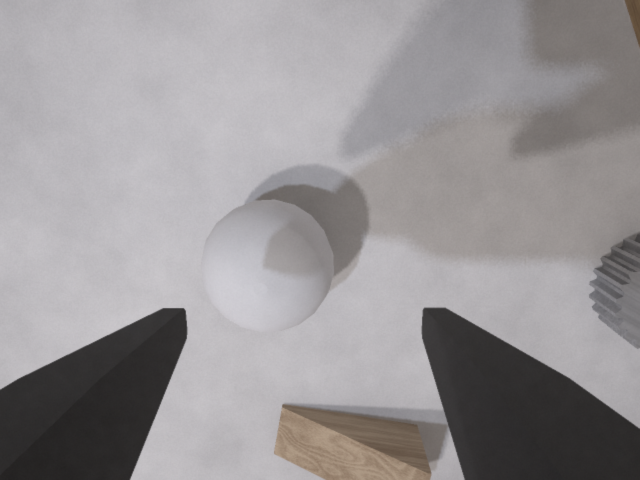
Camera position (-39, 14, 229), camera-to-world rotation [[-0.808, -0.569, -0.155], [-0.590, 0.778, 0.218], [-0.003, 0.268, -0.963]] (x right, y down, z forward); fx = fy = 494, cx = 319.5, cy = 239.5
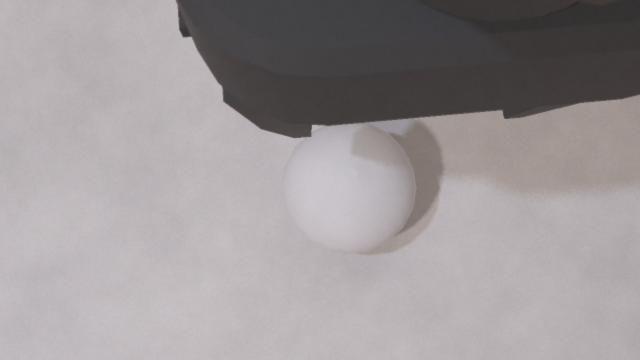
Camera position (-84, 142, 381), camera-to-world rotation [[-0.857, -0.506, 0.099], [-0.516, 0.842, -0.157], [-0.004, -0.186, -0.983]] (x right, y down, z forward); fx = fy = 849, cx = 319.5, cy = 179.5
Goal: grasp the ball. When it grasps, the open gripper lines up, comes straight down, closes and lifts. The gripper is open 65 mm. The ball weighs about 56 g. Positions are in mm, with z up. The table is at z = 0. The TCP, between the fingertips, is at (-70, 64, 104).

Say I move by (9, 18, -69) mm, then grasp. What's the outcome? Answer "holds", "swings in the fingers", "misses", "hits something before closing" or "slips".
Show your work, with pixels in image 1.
Open fingertips: (188, 271) and (344, 271)
Their height above the table: 35 mm
Way in: clear.
The fingers overlap it by 21 mm from their tips.
Width at the pads: 53 mm
Once gripped, the pads press on it about 10° from head-on.
Weight: about 56 g
Center of mass: (268, 265), 1 mm horizontally from the middle of where it's gripped
The pads can hold that.
Answer: holds

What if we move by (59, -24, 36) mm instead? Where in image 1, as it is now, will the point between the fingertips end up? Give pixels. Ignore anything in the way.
(106, 126)

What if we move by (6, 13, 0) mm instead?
(258, 343)

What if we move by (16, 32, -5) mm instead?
(198, 363)

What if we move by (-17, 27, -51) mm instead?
(303, 339)

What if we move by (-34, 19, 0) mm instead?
(359, 432)

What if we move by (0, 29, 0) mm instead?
(246, 394)

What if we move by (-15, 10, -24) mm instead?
(326, 338)

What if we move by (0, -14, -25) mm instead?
(333, 253)
